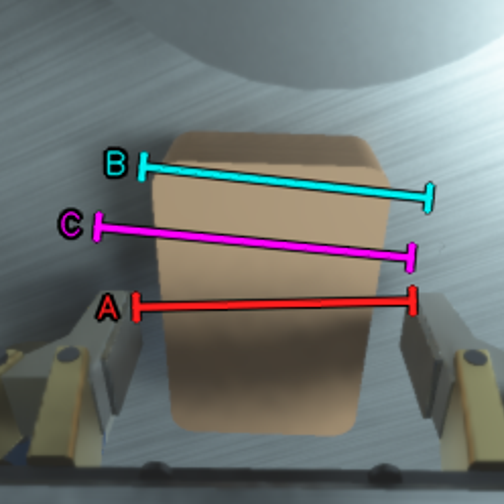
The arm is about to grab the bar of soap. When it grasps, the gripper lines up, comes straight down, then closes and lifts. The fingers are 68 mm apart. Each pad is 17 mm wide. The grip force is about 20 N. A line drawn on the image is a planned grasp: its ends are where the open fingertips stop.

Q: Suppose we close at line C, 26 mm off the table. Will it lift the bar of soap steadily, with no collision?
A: No.
